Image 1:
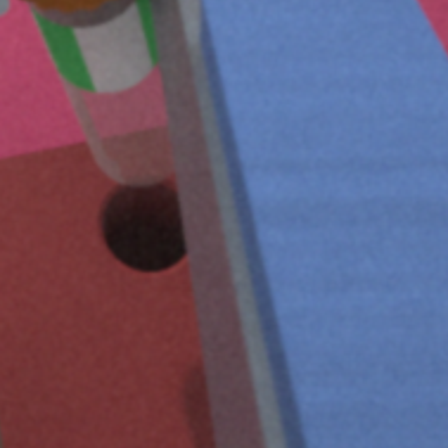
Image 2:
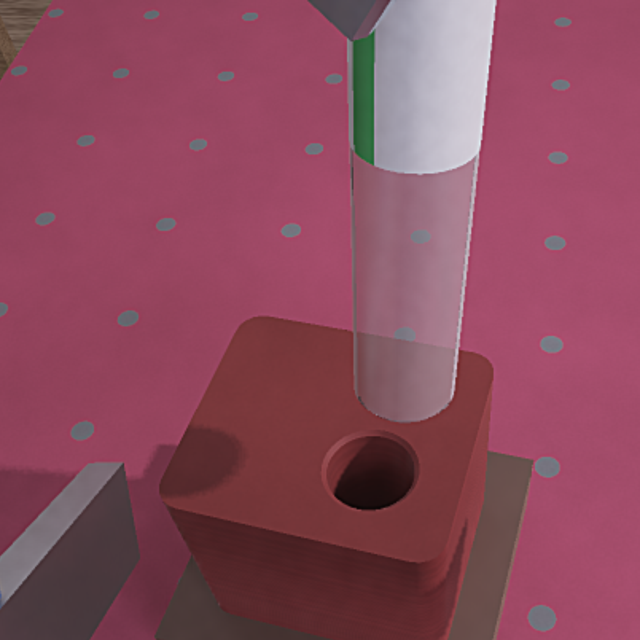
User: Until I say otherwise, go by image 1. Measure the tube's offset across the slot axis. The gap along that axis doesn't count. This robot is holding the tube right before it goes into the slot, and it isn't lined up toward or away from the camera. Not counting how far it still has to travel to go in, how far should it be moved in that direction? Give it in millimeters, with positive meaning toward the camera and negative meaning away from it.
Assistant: +6.0 mm
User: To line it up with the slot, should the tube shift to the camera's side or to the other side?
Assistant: the camera's side
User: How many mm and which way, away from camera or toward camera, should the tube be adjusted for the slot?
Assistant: 6.0 mm toward the camera.
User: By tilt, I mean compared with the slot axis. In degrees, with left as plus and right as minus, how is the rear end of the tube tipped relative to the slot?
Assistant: +9°
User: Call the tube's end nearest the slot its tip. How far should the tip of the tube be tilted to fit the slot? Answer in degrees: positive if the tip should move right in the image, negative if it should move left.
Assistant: -9°
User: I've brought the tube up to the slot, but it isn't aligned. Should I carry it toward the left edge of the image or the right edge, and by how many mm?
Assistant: The right edge, 3.2 mm
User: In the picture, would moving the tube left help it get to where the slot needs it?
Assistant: No
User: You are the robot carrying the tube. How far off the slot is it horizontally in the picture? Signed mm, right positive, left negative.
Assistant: -3.2 mm
